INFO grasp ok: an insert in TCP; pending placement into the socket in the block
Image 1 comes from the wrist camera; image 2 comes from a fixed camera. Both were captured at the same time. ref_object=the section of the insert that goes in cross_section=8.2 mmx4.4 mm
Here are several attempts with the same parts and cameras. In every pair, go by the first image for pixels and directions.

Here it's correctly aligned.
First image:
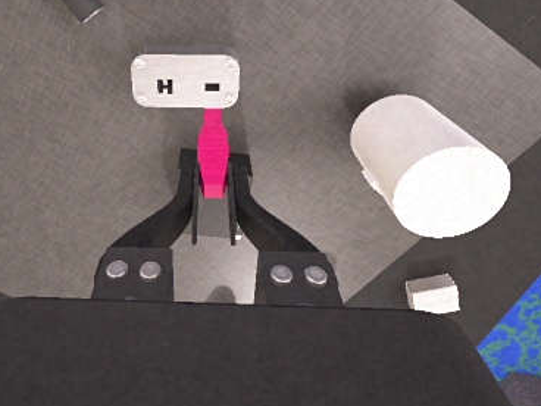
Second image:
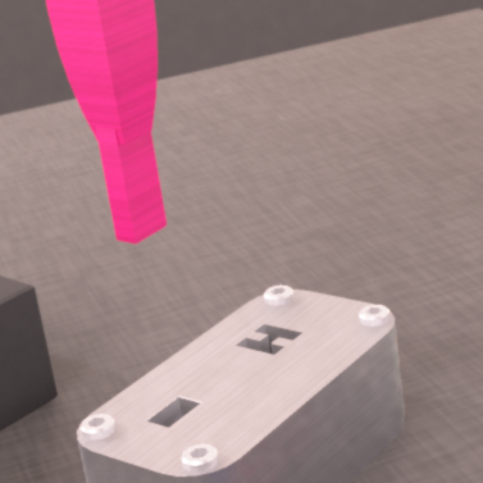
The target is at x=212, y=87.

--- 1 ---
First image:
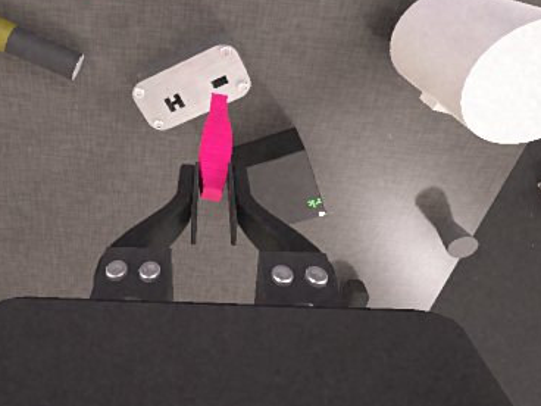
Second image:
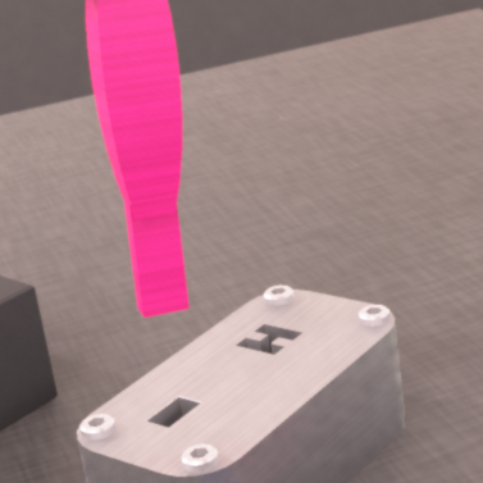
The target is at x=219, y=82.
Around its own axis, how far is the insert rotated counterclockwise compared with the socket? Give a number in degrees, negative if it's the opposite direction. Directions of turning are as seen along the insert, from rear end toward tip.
-34.6
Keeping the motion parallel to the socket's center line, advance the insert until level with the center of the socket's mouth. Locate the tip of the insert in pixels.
x=217, y=81

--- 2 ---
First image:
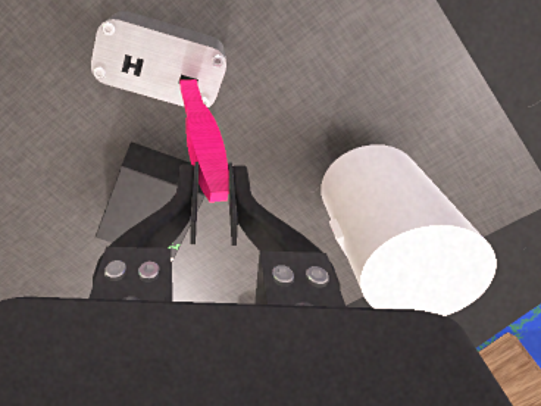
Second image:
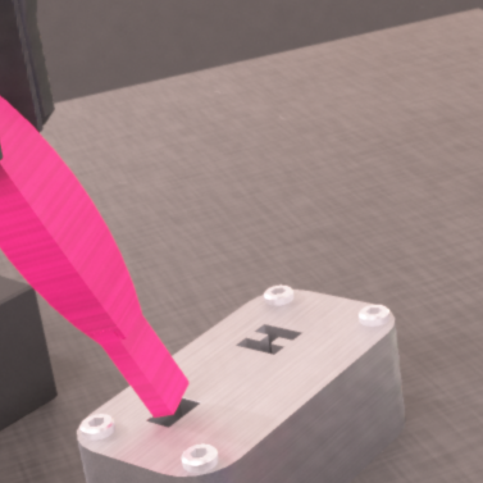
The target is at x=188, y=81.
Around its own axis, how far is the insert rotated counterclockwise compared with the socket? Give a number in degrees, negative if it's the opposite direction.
13.2
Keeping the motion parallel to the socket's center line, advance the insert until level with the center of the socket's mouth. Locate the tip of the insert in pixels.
x=188, y=81

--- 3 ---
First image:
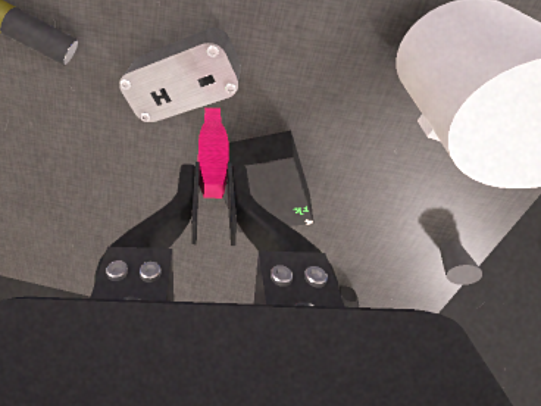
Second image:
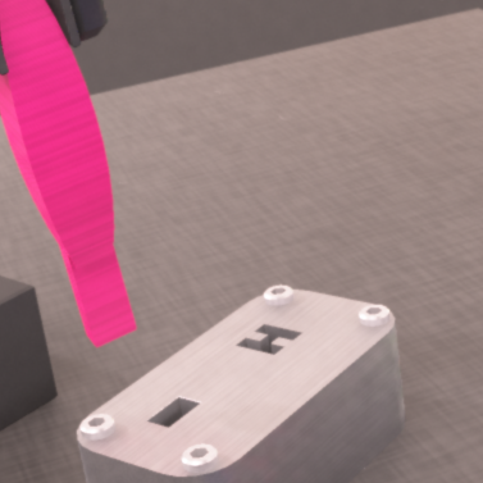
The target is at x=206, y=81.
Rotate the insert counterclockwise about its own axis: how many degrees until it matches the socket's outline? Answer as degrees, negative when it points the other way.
26.6
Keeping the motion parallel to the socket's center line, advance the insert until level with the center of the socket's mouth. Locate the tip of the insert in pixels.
x=215, y=98

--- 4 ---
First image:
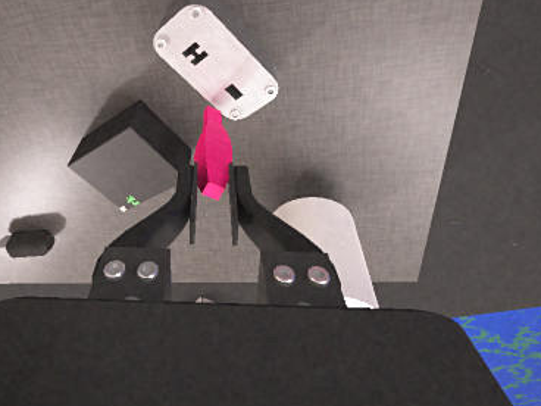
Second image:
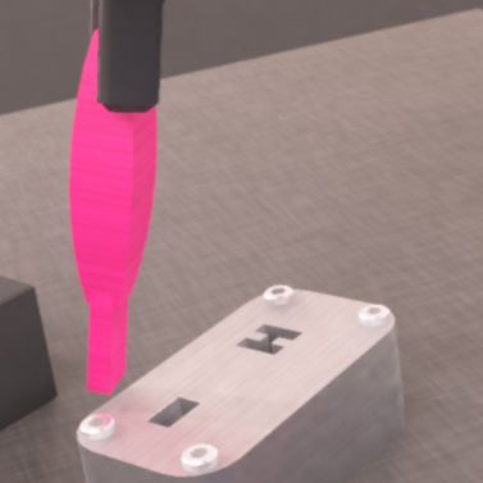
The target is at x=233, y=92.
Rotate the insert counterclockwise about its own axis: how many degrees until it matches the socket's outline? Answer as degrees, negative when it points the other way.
-22.0
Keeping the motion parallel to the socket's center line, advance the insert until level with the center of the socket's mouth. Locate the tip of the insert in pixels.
x=212, y=108

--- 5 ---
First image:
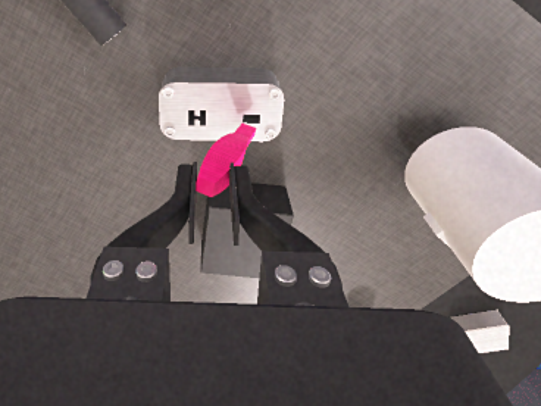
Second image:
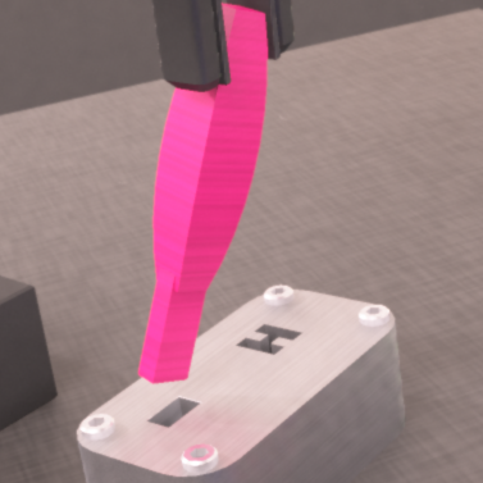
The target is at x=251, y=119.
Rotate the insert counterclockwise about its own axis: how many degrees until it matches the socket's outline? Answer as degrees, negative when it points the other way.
11.4
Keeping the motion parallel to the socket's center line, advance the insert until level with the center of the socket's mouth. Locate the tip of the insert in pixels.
x=247, y=124
